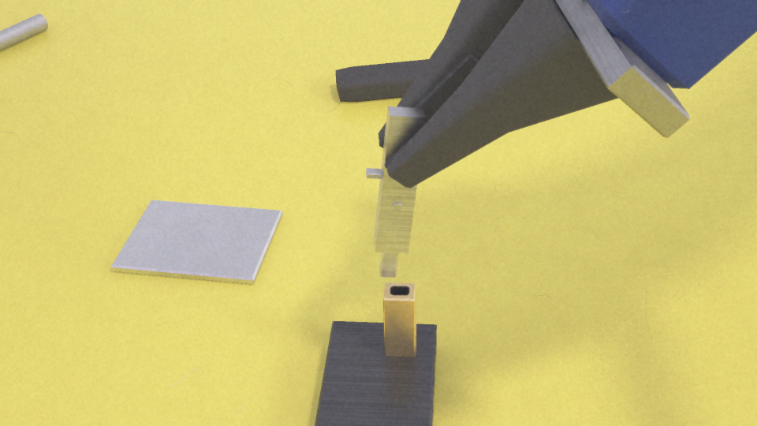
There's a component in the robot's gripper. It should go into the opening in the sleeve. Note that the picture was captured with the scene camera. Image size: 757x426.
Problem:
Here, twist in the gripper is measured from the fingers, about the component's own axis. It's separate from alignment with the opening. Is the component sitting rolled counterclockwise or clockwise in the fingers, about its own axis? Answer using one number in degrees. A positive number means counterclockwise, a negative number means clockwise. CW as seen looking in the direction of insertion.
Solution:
-5

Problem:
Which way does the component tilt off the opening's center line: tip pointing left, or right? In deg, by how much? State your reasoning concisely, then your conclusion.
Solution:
Tip at (387, 274)
30 mm back along its center line: (400, 165)
If it were straight, that would be at (384, 173)
The difference has a component of 15.9 px right
At about 4.34 px/mm, that's 15.9 / 4.34 = 3.7 mm
Its tail end leans asin(3.7 / 30) = 7° that way, so its tip points left
Final answer: 7 degrees left

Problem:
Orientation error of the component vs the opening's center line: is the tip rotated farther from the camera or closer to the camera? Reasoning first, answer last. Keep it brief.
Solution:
Tip at (387, 274)
30 mm back along its center line: (400, 165)
If it were straight, that would be at (384, 173)
The difference has a component of 9.4 px farther from the camera
At about 2.42 px/mm, that's 9.4 / 2.42 = 3.9 mm
Its tail end leans asin(3.9 / 30) = 7° that way, so its tip points closer to the camera
Final answer: closer

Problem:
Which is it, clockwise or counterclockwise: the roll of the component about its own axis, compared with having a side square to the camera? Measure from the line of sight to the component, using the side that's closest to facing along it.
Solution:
counterclockwise

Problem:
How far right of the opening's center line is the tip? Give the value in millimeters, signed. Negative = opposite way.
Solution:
-2.9

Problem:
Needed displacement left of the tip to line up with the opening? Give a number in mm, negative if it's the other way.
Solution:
-2.9

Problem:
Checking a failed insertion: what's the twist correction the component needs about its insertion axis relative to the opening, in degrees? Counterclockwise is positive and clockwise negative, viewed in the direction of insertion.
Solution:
-9°

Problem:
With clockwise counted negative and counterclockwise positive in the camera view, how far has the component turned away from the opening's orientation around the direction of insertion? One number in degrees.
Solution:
+9°

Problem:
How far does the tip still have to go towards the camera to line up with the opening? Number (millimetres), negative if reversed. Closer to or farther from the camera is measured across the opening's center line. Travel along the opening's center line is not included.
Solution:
2.3

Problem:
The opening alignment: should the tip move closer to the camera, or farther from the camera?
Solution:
closer
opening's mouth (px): (399, 290)
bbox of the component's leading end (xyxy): [378, 270, 396, 277]
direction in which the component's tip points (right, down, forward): [-0.10, 0.87, 0.48]
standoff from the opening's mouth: 3.4 mm
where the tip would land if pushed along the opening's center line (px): (387, 284)
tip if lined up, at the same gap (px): (399, 280)
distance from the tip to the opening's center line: 3.7 mm
